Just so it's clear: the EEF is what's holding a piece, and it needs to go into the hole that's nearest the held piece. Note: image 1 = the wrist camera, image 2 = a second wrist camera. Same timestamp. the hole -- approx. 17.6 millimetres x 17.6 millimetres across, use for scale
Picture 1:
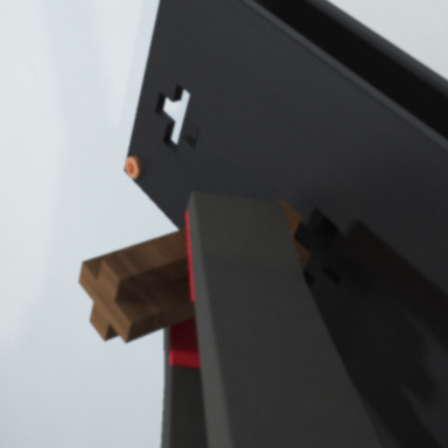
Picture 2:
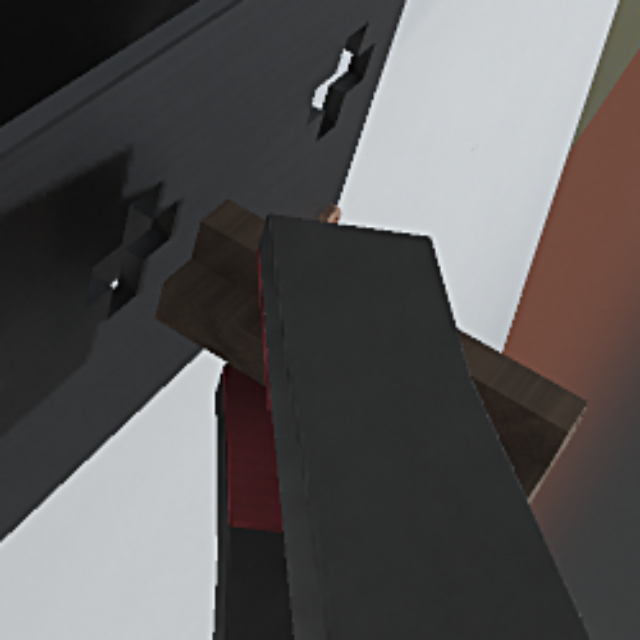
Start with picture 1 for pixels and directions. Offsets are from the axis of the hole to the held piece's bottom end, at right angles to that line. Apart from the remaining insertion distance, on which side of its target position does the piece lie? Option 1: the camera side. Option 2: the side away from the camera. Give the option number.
2
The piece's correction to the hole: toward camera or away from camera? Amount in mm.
Toward camera, 1.9 mm.
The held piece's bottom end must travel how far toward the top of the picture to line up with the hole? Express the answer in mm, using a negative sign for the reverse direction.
-4.9
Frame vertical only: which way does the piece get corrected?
Toward the bottom
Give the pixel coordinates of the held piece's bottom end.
(279, 238)
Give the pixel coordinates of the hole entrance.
(314, 249)
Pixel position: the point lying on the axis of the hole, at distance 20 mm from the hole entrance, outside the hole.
(245, 276)
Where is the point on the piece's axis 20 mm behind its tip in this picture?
(208, 264)
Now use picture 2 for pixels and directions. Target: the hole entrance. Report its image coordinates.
(133, 252)
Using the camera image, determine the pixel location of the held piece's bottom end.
(199, 265)
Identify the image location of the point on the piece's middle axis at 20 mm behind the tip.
(344, 350)
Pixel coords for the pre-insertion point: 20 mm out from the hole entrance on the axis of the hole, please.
(278, 337)
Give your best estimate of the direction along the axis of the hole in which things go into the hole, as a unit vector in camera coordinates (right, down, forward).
[-0.81, -0.49, 0.33]
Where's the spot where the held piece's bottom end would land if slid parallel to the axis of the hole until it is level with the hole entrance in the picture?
(155, 240)
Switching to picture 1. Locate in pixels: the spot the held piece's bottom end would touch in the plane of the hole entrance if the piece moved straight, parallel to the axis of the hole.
(300, 230)
